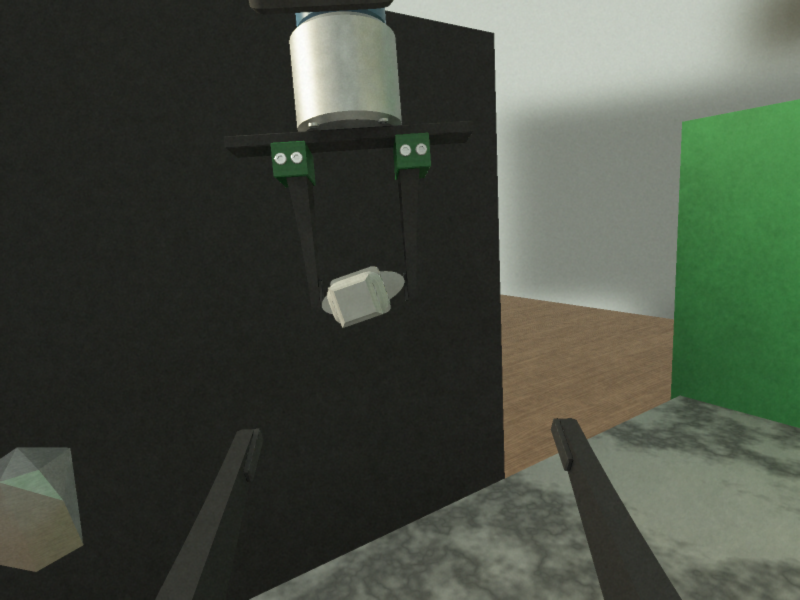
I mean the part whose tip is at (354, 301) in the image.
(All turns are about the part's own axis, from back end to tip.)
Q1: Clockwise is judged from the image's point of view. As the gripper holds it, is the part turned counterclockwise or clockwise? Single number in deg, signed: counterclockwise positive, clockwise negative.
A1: 15
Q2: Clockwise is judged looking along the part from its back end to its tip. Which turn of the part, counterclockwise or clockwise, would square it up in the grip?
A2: Counterclockwise
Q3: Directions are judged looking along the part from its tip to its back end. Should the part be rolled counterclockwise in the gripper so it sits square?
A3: No
